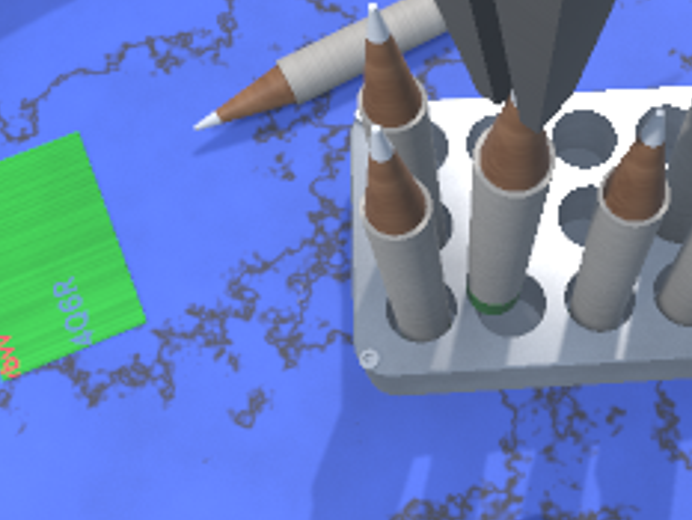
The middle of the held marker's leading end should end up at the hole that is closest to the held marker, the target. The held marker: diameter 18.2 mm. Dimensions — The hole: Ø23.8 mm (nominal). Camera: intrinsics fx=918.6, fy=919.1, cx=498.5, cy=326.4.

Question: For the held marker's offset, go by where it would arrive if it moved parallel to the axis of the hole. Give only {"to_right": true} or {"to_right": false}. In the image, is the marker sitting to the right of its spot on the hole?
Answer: {"to_right": false}
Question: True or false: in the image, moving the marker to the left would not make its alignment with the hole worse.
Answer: False
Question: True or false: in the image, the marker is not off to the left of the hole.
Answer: False
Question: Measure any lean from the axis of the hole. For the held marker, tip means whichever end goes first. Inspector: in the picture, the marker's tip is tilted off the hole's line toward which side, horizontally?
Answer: Left
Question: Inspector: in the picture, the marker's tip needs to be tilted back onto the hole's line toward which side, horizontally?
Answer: Right
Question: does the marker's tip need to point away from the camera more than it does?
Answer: no
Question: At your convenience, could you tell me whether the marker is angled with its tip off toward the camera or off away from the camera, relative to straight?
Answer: Away
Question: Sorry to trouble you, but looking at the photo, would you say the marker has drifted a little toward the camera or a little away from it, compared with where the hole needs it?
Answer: away
